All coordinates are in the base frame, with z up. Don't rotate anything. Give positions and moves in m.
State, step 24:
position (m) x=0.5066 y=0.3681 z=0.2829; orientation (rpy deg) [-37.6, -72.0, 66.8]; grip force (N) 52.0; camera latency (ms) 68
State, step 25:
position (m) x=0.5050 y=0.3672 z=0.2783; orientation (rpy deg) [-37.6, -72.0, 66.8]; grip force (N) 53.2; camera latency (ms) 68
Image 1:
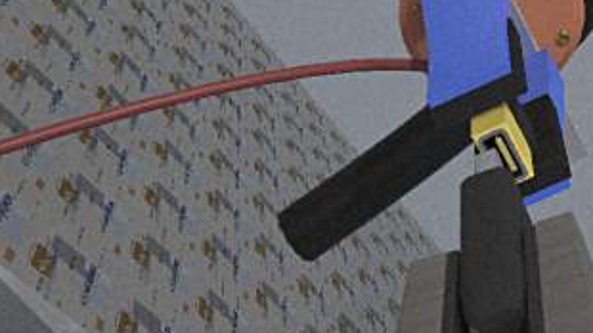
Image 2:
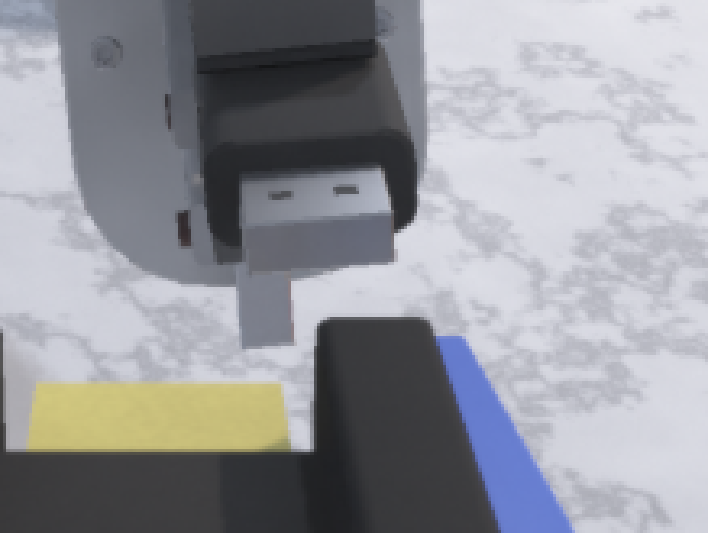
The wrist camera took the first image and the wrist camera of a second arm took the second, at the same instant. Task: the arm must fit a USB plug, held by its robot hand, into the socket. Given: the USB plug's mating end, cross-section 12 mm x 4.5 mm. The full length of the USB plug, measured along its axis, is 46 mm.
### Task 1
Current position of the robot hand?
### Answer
x=0.5050 y=0.3672 z=0.2783
